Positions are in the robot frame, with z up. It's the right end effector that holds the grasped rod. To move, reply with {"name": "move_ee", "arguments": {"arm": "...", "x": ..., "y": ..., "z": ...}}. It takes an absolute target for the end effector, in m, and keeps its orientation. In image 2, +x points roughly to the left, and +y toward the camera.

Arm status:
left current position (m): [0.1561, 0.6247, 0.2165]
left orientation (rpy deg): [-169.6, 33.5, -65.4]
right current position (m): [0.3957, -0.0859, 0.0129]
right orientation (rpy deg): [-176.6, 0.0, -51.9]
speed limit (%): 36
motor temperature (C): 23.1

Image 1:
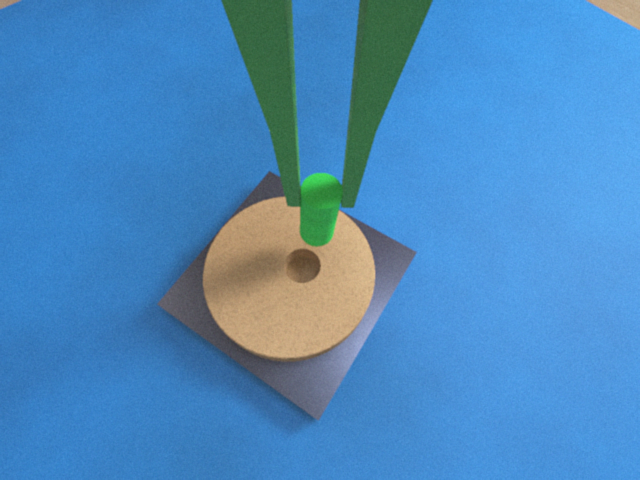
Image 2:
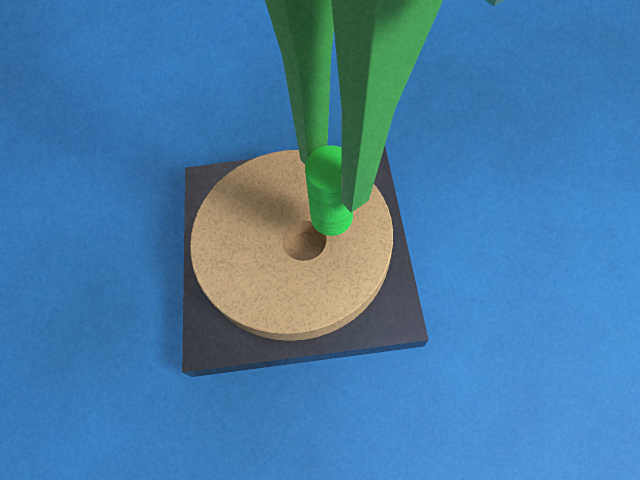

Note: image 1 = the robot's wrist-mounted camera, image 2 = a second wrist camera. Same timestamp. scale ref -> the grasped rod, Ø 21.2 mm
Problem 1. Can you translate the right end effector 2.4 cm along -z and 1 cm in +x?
{"name": "move_ee", "arguments": {"arm": "right", "x": 0.4057, "y": -0.0859, "z": -0.0111}}
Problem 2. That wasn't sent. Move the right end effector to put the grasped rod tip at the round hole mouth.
{"name": "move_ee", "arguments": {"arm": "right", "x": 0.4118, "y": -0.0850, "z": -0.0120}}
